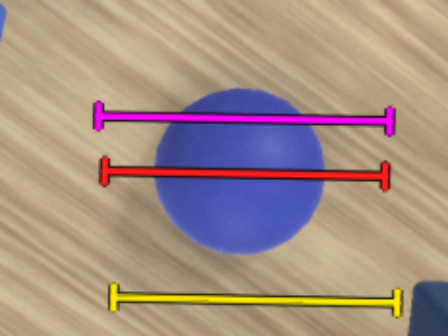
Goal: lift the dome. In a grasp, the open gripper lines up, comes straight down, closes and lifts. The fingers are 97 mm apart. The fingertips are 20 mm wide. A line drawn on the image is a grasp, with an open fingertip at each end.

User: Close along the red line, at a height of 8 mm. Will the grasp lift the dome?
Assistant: Yes
